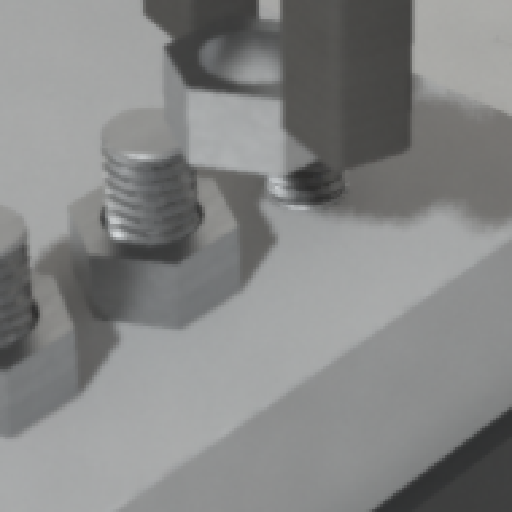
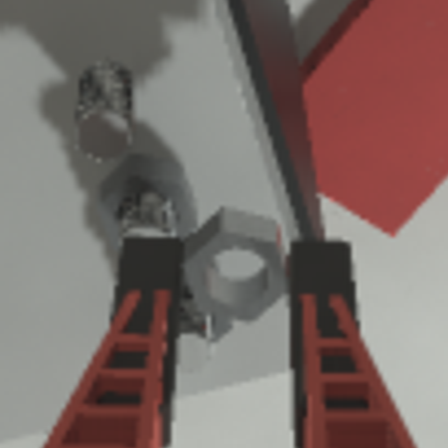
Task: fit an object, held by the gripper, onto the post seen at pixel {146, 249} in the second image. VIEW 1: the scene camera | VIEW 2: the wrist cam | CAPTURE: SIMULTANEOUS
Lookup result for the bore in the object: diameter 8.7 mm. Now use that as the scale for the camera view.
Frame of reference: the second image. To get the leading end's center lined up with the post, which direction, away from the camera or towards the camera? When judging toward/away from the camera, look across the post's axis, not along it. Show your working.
The second image: leading end at [237, 251], post at [146, 249]
The first image: leading end at [256, 133], post at [147, 130]
Let g be the gap along the axis, d the offset away from the second image's camera, and s the offset to the right in the second image
s ≈ 12.6 mm
In the second image it looks 0.0 mm out along the axis: 0.54 g + 0.84 d - 0.05 s = 0.0
In the first image it looks -0.6 mm out along the axis: 0.84 g - 0.25 d - 0.48 s = -0.6
Solving: g = 5.6 mm, d = -2.9 mm
Answer: Away

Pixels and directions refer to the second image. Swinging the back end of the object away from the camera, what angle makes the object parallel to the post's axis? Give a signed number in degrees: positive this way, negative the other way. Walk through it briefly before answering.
If it were straight, the object would be seen about 33° from end-on
It's seen about 30° from end-on
Its back end leans 33 - 30 = 3° towards the camera, so its leading end points away from the camera
Answer: 3

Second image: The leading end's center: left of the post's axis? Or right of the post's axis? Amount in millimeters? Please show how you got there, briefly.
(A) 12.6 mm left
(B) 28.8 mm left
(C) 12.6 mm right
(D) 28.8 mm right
Leading end at [237, 251], post at [146, 249]
Gap along the axis ≈ 5.5 mm
Pushed straight on, it lands at [236, 230]
Its miss has a component of 90.4 px right
Scale that way ≈ 7.18 px/mm
Offset = 90.4 / 7.18 = 12.6 mm
Answer: C

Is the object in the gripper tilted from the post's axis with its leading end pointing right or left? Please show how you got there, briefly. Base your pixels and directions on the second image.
Leading end at [237, 251]
10 mm back along its center line: [236, 290]
If it were straight, that would be at [240, 293]
The difference has a component of 3.4 px left
At about 7.68 px/mm, that's 3.4 / 7.68 = 0.4 mm
Its back end leans asin(0.4 / 10) = 2° that way, so its leading end points right
Answer: Right
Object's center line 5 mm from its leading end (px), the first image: [255, 76]
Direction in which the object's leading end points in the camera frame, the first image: [0.05, 0.91, 0.41]
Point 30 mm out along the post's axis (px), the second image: [141, 382]
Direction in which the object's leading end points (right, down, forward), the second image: [0.00, -0.47, 0.88]
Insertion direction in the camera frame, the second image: [-0.04, -0.52, 0.86]
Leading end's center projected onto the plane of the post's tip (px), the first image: [257, 192]

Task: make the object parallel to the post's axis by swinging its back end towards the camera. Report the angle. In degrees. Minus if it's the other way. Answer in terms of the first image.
4

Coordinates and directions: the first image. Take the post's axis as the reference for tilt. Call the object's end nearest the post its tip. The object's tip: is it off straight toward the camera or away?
Toward, by 4°.
